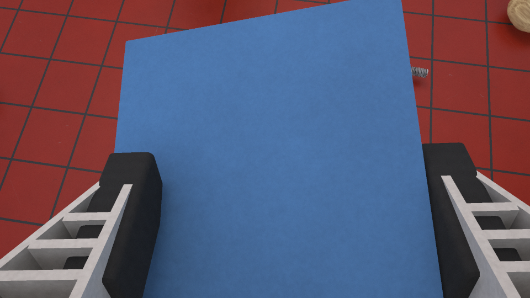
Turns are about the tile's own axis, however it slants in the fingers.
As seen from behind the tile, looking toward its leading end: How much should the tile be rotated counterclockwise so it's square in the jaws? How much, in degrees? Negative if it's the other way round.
-12
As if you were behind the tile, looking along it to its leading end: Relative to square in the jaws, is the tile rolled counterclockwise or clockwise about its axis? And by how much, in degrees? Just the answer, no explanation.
counterclockwise, 12°
